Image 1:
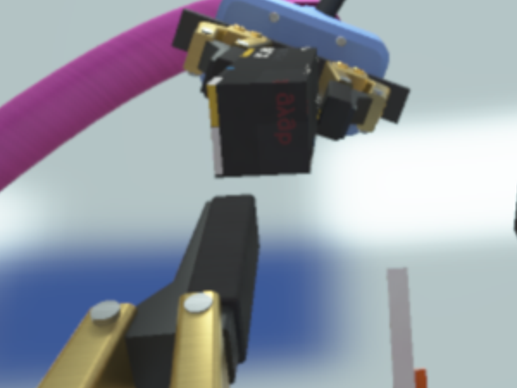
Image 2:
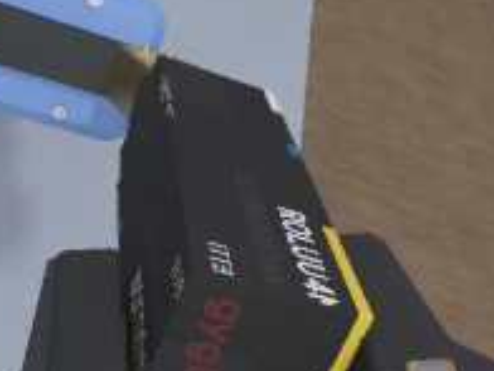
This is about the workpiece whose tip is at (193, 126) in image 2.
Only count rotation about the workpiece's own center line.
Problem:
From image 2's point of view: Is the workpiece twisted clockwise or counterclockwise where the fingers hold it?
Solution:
Clockwise
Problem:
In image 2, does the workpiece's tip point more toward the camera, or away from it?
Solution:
Away
